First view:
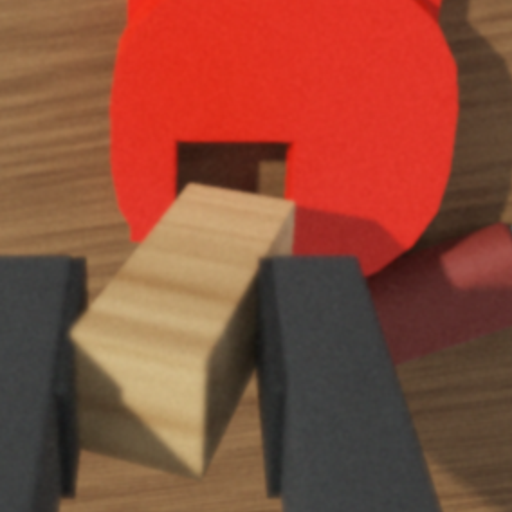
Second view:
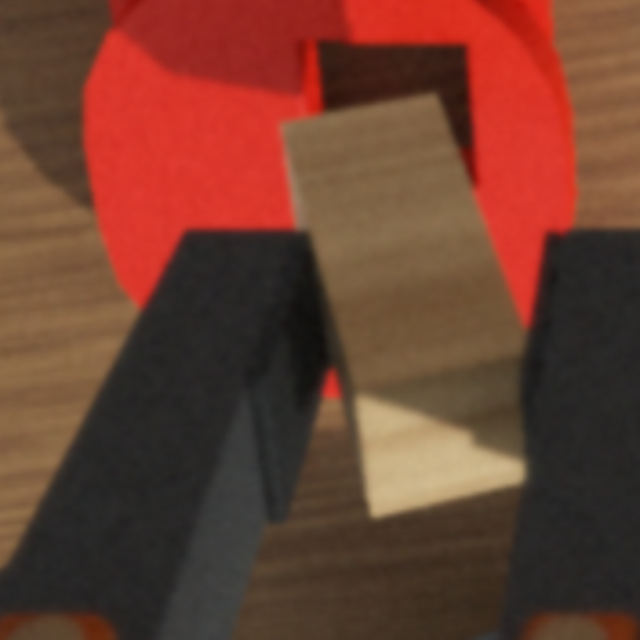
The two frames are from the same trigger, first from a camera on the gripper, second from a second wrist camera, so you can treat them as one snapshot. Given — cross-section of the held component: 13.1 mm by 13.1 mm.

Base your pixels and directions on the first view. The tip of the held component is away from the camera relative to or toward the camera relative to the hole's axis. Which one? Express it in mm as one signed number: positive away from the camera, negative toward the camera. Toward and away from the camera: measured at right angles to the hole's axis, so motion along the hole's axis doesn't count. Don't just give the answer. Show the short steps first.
The first view: tip at x=239, y=241, hole at x=233, y=192
The second view: tip at x=366, y=168, hole at x=388, y=115
Let g be the gap along the axis, d the offset away from the first view's camera, and s the offset to the right in the first view
s ≈ 0.2 mm
In the first view it looks 5.9 mm out along the axis: 0.54 g + 0.84 d = 5.9
In the second view it looks 4.9 mm out along the axis: 0.53 g - 0.77 d + 0.35 s = 4.9
Solving: g = 10.0 mm, d = 0.6 mm
Final answer: 0.6

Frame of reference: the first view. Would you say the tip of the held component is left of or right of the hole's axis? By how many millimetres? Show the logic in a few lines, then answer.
Tip at x=239, y=241, hole at x=233, y=192
Gap along the axis ≈ 9.9 mm
Pushed straight in, it lands at x=235, y=196
Its miss has a component of 1.8 px right
Scale that way ≈ 7.7 px/mm
Offset = 1.8 / 7.7 = 0.2 mm
Final answer: right, 0.2 mm

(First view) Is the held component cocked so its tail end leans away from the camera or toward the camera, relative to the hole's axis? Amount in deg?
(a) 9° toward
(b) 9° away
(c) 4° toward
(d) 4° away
a

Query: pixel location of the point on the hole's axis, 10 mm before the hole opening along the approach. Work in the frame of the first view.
x=237, y=237

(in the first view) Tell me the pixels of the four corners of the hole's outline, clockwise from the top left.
x=176, y=142, x=294, y=143, x=288, y=241, x=175, y=240

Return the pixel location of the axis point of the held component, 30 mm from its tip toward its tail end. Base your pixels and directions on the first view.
x=150, y=383

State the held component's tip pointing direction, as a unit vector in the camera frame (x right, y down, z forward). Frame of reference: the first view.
[0.33, -0.29, 0.90]

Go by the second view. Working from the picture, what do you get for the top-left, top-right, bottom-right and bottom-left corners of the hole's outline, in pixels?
x=296, y=41, x=466, y=43, x=476, y=186, x=312, y=184

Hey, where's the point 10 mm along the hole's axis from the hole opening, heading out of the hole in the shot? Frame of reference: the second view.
x=369, y=174

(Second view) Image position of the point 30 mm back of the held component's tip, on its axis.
x=441, y=402

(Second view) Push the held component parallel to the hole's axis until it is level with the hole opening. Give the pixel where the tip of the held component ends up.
x=384, y=110

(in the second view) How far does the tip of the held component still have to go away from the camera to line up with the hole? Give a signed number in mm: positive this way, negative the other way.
0.4

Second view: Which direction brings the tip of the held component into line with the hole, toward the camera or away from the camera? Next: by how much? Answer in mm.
away, 0.4 mm

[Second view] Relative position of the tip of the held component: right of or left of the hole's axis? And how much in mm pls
left, 0.4 mm
